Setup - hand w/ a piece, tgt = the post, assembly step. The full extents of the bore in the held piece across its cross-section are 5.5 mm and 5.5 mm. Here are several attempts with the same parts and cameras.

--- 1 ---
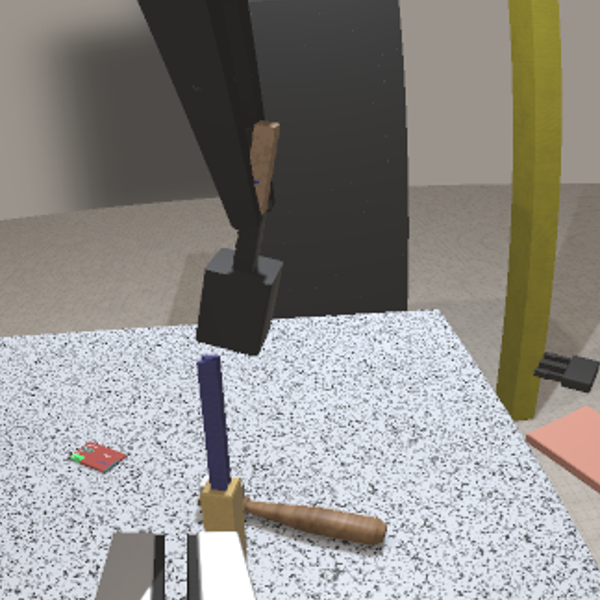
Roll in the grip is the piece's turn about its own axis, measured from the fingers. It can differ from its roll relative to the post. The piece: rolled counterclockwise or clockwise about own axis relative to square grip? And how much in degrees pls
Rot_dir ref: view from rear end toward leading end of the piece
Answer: counterclockwise, 1.7 degrees

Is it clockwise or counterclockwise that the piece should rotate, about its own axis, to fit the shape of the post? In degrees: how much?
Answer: clockwise, 1.7 degrees

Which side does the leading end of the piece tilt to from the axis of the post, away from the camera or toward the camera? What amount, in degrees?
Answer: away, 5.4 degrees

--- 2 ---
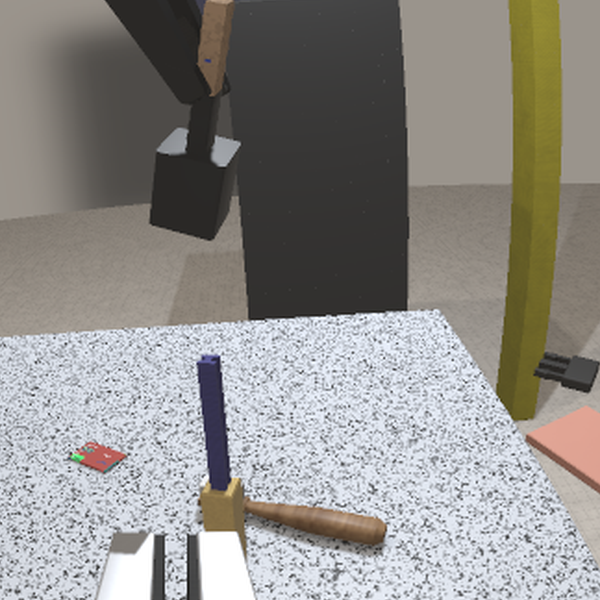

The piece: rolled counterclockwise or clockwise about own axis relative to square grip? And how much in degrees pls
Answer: counterclockwise, 5.4 degrees

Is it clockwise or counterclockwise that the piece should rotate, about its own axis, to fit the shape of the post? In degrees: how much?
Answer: clockwise, 1.8 degrees

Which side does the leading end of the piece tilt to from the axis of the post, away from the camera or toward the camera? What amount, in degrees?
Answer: away, 17.5 degrees

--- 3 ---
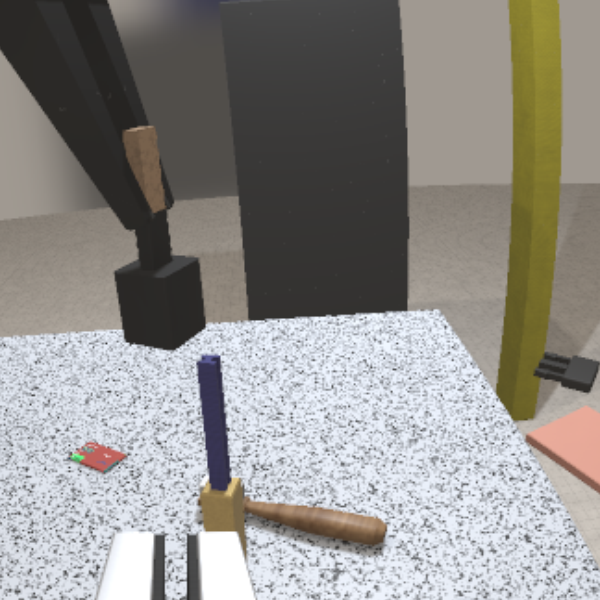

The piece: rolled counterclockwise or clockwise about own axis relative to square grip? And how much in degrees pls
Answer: clockwise, 14.4 degrees

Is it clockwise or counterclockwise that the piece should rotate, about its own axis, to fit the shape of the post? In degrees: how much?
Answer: counterclockwise, 14.4 degrees

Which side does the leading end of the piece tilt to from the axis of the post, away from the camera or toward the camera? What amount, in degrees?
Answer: 0.0 degrees

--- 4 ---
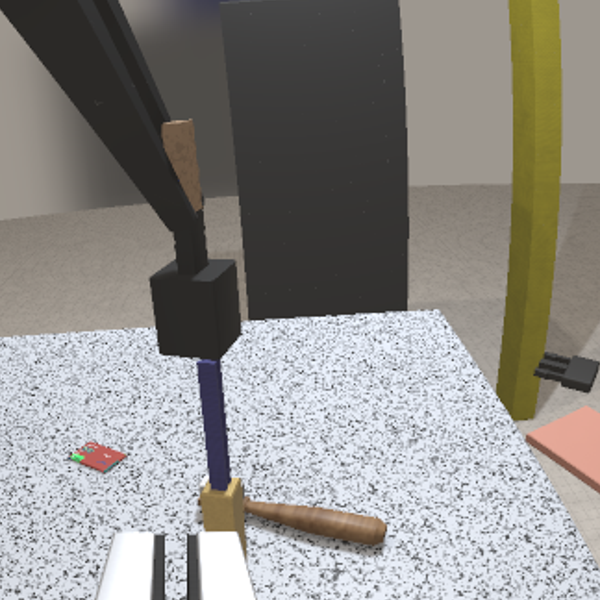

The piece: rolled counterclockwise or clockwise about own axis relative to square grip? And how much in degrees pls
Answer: clockwise, 15.1 degrees

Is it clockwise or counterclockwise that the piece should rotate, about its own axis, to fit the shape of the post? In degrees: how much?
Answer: counterclockwise, 4.4 degrees

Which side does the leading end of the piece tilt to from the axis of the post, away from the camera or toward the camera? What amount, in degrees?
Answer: toward, 0.8 degrees

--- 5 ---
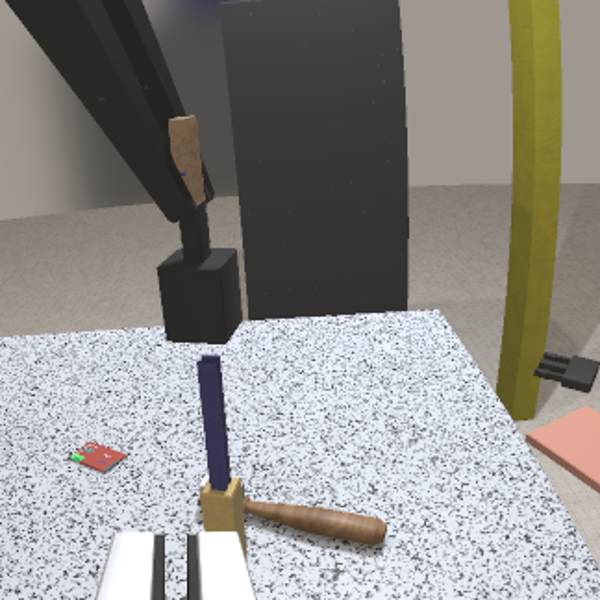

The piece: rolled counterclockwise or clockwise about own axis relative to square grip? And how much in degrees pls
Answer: 0.0 degrees

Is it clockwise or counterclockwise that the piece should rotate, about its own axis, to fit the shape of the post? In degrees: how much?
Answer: 0.0 degrees

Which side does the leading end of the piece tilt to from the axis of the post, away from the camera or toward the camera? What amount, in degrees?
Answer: 0.0 degrees

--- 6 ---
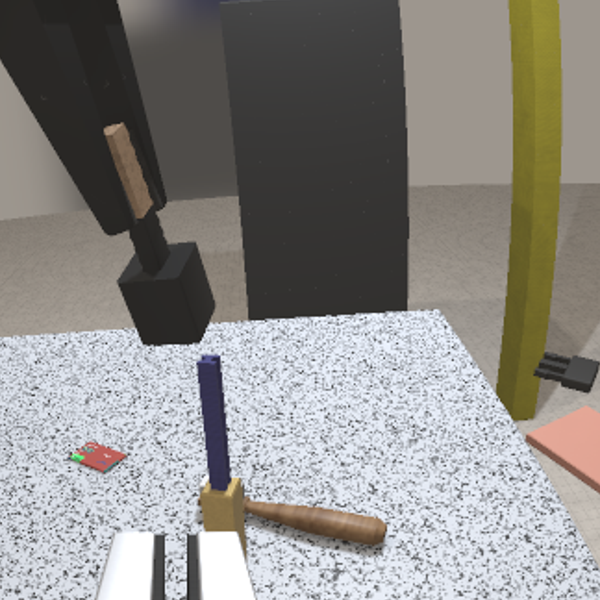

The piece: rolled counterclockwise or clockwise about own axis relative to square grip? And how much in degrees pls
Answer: clockwise, 0.7 degrees

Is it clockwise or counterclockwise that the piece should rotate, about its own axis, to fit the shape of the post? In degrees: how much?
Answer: 0.0 degrees

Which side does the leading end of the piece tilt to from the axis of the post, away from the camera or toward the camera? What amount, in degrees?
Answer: away, 11.6 degrees

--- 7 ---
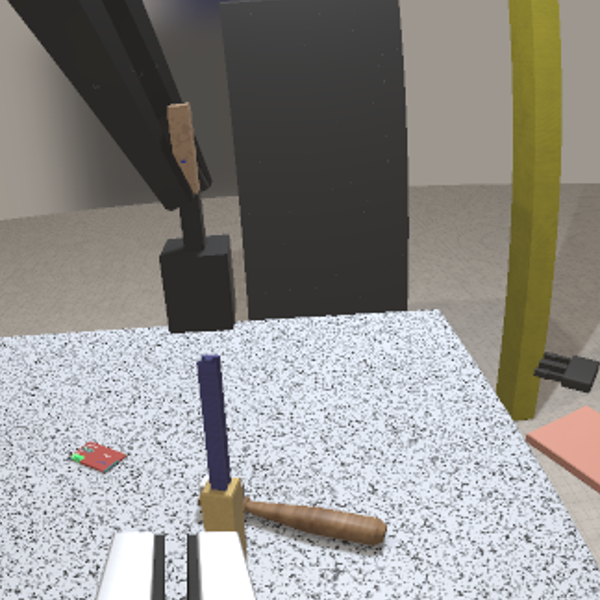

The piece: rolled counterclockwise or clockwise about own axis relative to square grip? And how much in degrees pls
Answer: counterclockwise, 13.7 degrees

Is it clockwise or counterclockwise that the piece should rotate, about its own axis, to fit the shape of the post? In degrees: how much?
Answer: clockwise, 13.7 degrees

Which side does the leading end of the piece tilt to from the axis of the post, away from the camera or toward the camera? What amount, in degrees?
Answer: away, 1.1 degrees

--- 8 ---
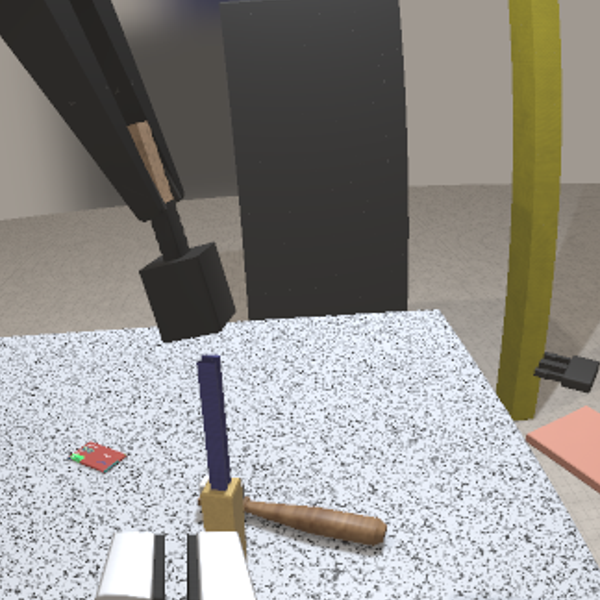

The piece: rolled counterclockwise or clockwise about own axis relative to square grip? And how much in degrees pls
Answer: counterclockwise, 0.4 degrees

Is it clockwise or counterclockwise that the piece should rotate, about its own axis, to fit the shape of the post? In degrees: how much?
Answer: clockwise, 1.3 degrees

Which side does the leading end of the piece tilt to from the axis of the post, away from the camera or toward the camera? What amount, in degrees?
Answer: toward, 7.8 degrees
